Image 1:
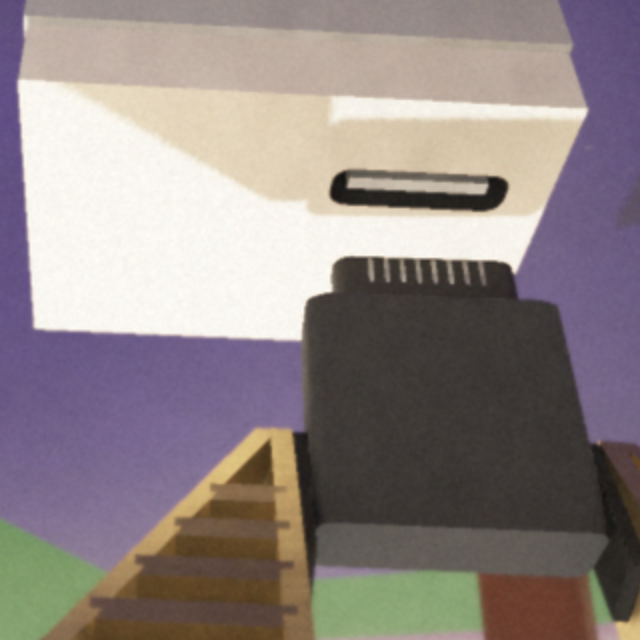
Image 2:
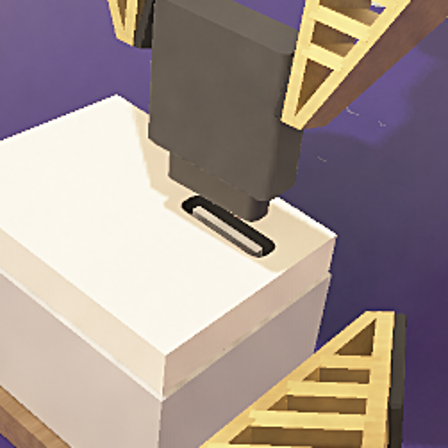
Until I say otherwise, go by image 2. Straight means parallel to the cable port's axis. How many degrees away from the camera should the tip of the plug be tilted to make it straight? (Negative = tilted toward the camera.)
2°
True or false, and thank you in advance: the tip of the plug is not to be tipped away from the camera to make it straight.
False
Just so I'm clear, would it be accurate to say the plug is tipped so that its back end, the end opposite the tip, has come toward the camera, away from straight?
No
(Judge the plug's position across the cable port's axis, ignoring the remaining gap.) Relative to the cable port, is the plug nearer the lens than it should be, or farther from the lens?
Nearer
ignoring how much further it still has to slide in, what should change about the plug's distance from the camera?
make it farther
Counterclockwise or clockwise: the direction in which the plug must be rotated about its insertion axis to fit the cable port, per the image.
clockwise
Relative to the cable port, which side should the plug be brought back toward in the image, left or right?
Right
